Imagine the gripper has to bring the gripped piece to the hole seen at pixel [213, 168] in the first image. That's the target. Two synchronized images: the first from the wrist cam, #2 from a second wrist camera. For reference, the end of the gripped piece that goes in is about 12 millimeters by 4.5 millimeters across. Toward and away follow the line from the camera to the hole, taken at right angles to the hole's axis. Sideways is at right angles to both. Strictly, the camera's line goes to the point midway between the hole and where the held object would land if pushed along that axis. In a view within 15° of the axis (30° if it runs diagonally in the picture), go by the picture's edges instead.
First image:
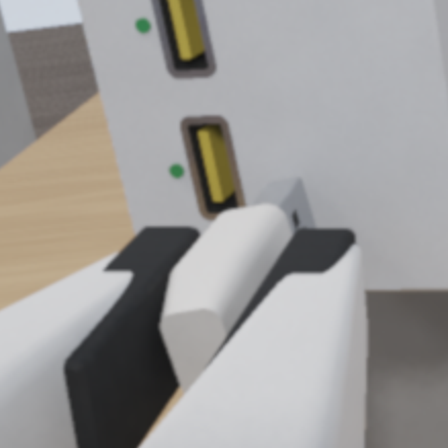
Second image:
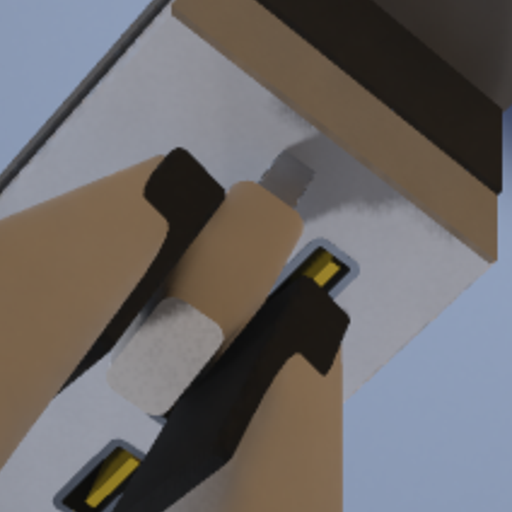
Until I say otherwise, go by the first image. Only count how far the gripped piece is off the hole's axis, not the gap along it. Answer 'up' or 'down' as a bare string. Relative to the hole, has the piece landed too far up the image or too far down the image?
down
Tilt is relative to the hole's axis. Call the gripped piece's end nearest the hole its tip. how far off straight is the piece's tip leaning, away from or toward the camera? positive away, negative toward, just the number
+5.9°
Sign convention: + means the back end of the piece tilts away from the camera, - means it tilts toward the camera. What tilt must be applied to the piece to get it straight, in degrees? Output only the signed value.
+5.9
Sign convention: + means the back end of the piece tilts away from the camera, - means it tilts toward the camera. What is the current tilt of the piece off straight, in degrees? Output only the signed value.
-5.9
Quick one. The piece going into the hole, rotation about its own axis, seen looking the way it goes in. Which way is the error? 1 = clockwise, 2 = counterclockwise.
2
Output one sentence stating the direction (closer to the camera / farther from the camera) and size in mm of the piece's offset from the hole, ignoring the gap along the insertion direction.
The piece is 3.9 mm closer to the camera.
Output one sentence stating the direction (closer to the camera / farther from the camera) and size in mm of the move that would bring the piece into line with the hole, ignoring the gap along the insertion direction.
Move it 3.9 mm farther from the camera.
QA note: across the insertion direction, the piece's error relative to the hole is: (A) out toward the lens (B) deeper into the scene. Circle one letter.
A
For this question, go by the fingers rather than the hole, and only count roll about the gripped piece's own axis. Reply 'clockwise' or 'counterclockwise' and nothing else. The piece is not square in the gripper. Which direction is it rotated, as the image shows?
counterclockwise
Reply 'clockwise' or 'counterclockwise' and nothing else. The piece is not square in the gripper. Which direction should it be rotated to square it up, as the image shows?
clockwise
